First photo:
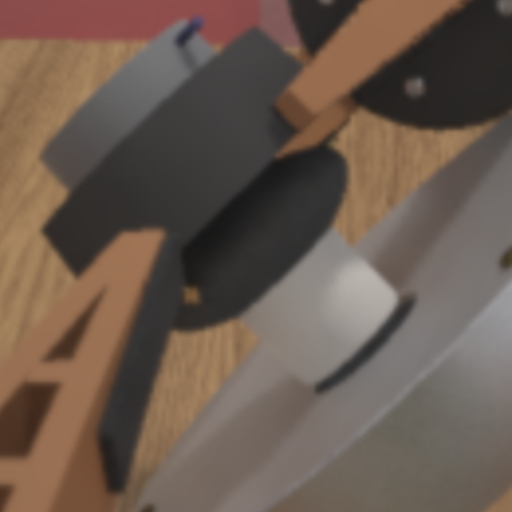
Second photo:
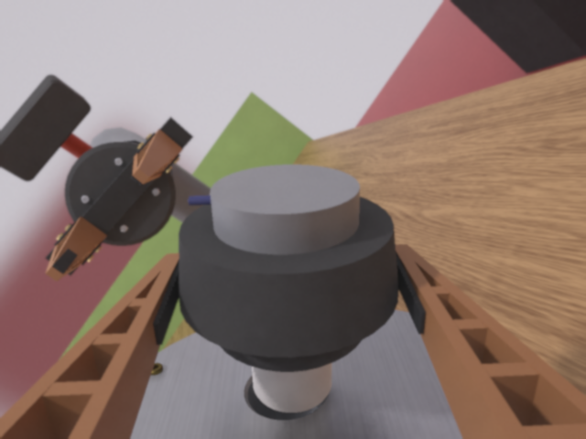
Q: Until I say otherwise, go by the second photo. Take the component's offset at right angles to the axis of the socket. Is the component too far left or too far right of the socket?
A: right
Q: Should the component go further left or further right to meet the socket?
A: left
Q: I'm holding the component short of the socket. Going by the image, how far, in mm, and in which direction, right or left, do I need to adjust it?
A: 1.9 mm, left
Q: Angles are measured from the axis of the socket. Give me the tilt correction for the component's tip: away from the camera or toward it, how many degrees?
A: Toward the camera, 3°
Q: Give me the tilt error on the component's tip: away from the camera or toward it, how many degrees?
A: Away from the camera, 3°
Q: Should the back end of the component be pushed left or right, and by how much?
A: Left, 2°
